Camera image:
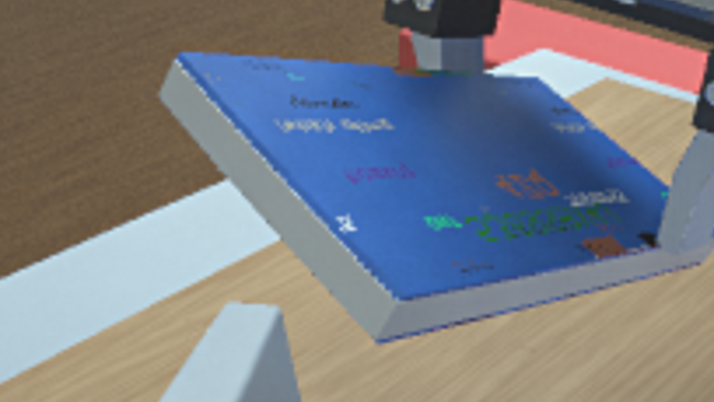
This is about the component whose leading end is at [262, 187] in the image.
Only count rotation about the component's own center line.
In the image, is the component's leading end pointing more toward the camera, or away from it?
Toward
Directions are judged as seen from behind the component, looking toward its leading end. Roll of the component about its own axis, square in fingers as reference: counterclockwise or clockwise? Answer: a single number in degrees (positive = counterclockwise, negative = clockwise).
19
